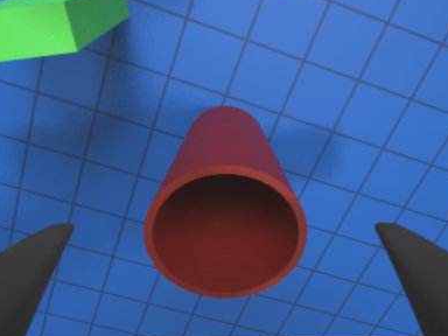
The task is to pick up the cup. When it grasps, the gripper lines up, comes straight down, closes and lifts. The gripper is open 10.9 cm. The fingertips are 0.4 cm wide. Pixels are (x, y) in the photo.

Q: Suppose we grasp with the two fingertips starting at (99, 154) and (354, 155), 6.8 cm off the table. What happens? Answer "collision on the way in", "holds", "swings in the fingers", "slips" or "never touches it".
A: slips
